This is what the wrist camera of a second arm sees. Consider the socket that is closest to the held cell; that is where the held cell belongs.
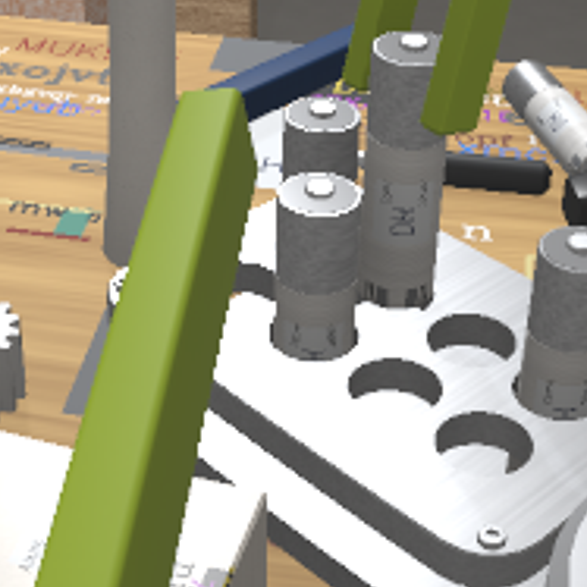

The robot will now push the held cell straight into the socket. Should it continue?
Yes. It's lined up and straight, so push it straight in.
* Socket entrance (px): [390, 292]
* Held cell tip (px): [394, 288]
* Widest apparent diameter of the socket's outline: 87 px
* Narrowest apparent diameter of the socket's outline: 50 px
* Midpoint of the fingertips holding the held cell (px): [406, 108]
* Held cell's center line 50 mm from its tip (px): [413, 46]
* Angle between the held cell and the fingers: 14°
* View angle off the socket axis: 55°
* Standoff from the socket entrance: 1 mm
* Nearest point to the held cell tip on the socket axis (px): [391, 286]
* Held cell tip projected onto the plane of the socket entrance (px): [394, 294]
